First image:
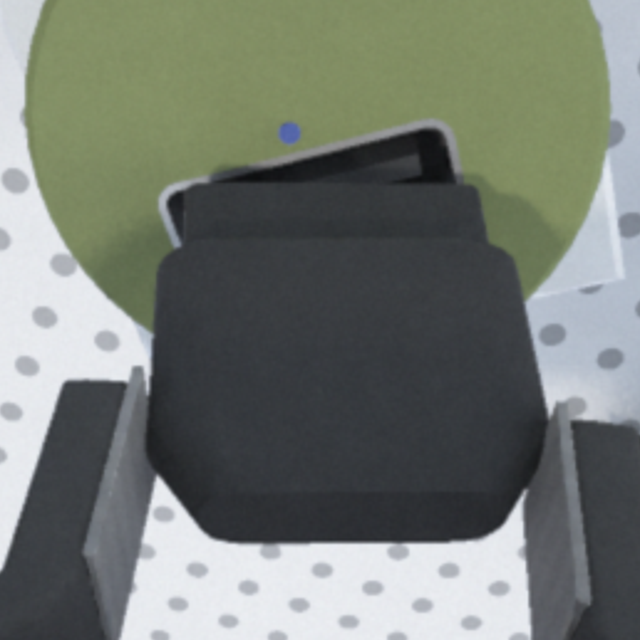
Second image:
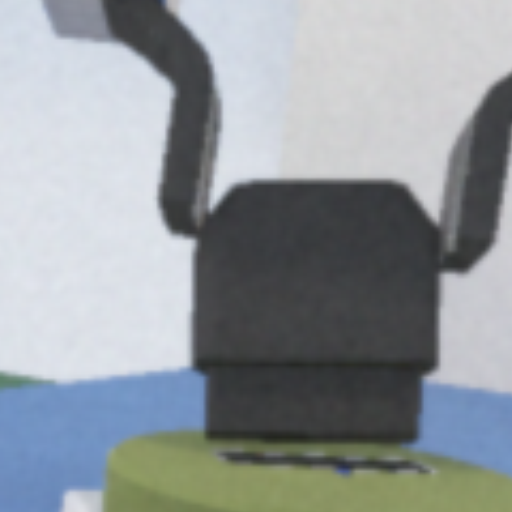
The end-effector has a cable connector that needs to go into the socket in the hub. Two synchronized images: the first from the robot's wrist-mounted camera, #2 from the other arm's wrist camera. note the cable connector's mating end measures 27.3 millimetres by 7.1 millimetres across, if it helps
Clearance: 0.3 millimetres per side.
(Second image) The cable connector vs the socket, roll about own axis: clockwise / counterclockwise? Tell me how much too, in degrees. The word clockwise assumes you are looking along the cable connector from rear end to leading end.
19 deg clockwise

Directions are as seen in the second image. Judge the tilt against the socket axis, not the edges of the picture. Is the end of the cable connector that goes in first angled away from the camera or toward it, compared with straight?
toward

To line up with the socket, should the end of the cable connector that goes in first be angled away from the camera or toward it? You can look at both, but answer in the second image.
away

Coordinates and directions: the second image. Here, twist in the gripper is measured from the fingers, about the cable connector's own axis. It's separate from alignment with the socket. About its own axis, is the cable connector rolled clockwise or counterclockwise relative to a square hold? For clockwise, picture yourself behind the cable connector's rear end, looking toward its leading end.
Clockwise

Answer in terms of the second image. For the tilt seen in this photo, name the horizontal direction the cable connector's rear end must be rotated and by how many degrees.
Right, 6°
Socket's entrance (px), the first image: (309, 195)
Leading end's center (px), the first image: (331, 209)
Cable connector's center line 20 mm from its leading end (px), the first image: (343, 382)
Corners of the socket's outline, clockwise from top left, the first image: (161, 194), (443, 122), (459, 196), (187, 261)
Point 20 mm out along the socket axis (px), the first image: (300, 300)
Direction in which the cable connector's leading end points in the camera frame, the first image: [-0.03, -0.80, 0.60]
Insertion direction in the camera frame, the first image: [0.06, -0.55, 0.83]
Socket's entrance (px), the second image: (324, 462)
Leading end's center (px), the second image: (310, 439)
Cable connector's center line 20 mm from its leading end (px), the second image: (314, 286)
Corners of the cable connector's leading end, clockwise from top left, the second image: (203, 432), (422, 435), (415, 445), (205, 441)
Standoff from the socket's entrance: 2.8 mm
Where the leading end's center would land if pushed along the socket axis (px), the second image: (307, 460)
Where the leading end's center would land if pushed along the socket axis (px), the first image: (331, 196)
